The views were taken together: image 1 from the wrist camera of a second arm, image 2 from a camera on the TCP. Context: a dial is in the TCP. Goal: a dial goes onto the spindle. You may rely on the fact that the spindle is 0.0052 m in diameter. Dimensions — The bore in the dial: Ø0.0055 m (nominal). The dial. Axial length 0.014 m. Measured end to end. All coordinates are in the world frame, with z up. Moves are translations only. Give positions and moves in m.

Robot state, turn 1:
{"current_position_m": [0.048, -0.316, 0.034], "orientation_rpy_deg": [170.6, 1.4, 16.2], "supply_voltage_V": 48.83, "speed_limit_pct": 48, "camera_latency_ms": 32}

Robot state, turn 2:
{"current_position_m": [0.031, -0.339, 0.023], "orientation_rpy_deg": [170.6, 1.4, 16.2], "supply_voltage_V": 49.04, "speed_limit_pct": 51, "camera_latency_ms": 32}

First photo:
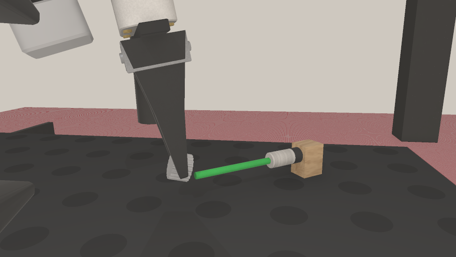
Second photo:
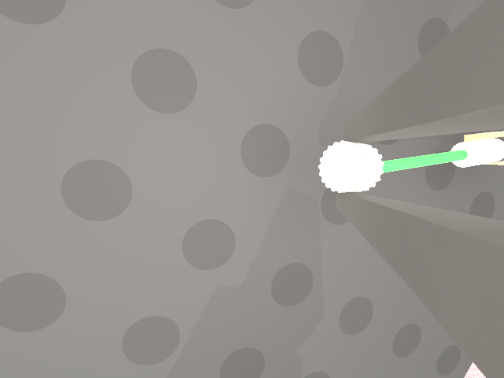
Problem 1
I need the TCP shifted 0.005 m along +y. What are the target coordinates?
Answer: [0.031, -0.334, 0.023]

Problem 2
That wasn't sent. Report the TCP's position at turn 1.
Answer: [0.048, -0.316, 0.034]
